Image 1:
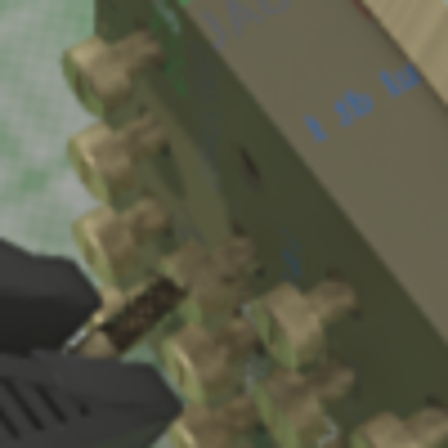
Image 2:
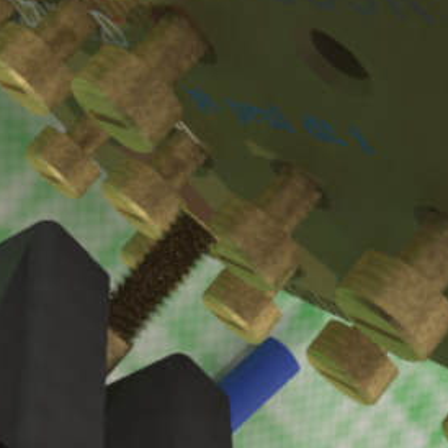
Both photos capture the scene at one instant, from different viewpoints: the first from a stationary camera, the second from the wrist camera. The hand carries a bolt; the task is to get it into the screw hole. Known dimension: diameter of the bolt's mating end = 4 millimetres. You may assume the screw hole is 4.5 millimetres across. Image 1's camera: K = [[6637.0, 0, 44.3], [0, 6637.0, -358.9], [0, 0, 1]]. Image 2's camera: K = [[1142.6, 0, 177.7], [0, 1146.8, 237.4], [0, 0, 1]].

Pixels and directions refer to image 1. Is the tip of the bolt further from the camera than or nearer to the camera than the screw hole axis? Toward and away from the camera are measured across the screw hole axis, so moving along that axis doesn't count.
further
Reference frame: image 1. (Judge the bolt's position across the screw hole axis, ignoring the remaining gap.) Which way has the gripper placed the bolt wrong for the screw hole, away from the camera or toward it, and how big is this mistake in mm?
Away from the camera, 3.4 mm.
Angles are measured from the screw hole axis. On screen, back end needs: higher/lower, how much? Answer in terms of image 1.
Higher, 7.8°
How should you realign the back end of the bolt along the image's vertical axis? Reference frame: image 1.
Tilt it up
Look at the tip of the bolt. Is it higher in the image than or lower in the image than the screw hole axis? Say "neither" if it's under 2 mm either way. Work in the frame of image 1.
lower
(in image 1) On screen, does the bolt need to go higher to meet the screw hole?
Yes
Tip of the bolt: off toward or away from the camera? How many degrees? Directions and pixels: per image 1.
Toward, 5.5°
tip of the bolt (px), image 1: (177, 285)
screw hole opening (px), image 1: (246, 167)
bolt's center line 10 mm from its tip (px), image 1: (98, 349)
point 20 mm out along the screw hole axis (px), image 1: (75, 269)
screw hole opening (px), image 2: (331, 63)
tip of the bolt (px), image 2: (202, 222)
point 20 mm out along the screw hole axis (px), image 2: (117, 314)
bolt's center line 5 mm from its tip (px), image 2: (151, 280)
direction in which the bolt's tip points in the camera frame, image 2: [0.66, -0.75, 0.02]
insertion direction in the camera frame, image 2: [0.64, -0.75, 0.19]
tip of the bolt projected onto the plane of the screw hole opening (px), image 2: (307, 98)
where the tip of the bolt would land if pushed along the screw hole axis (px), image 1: (271, 229)
